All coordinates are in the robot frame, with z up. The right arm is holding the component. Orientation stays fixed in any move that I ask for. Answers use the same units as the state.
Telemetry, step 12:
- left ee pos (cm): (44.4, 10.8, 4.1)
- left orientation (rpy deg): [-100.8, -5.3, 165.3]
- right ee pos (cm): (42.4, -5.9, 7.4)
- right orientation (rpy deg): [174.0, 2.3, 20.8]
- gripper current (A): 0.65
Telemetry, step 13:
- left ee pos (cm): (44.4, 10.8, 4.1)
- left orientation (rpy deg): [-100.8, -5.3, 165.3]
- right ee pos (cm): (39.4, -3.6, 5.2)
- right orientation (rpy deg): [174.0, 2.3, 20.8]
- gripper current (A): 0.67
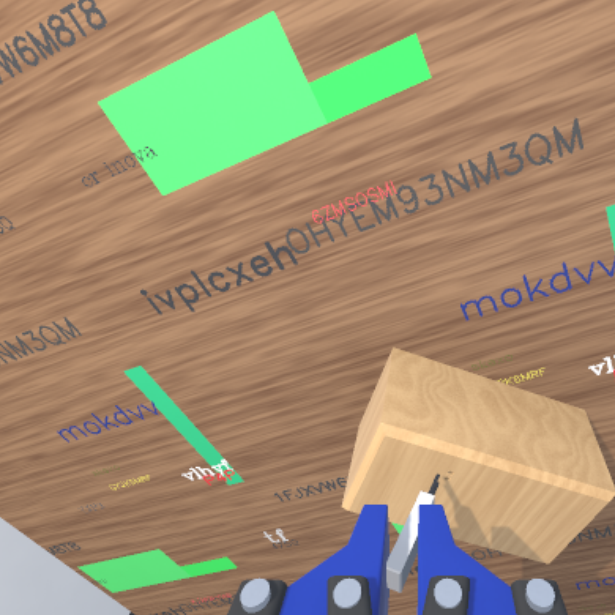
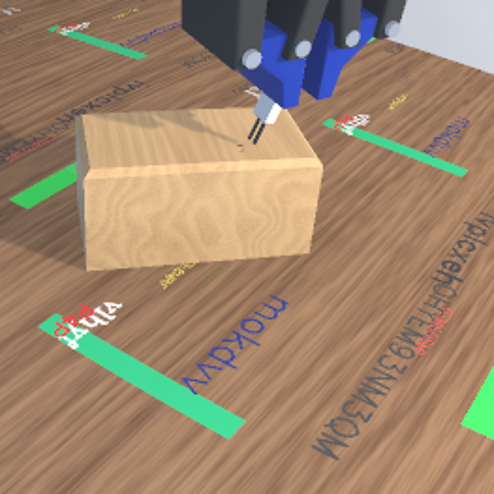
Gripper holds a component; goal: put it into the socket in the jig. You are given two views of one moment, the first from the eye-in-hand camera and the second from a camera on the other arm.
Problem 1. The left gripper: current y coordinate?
10.8
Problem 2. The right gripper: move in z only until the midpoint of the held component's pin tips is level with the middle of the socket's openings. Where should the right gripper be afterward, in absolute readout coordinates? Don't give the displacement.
(39.4, -3.6, 5.0)
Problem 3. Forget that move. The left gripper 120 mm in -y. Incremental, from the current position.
(0.0, -12.0, 0.0)
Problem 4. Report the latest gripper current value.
0.67 A
